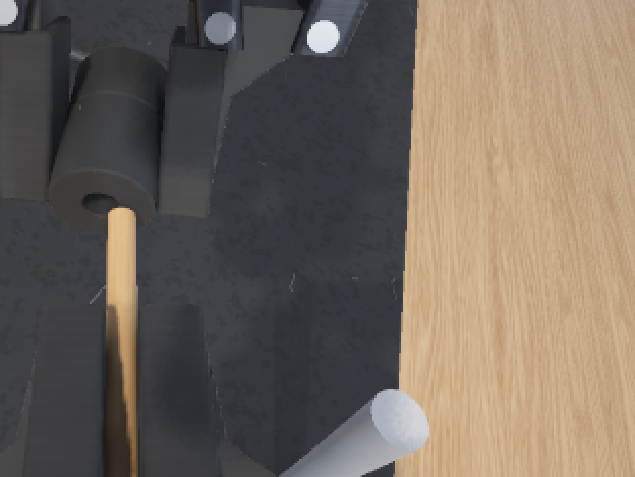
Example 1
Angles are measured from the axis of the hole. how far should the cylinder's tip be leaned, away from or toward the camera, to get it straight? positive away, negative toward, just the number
-2°

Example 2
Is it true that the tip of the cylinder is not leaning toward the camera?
Yes

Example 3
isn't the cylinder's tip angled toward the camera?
no

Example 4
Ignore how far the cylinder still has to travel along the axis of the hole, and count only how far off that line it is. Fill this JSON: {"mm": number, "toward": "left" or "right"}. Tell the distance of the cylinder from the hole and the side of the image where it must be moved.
{"mm": 3.7, "toward": "left"}

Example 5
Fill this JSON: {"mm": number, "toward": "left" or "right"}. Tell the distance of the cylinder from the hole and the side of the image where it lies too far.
{"mm": 3.7, "toward": "right"}

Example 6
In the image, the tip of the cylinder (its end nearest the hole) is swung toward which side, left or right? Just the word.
left
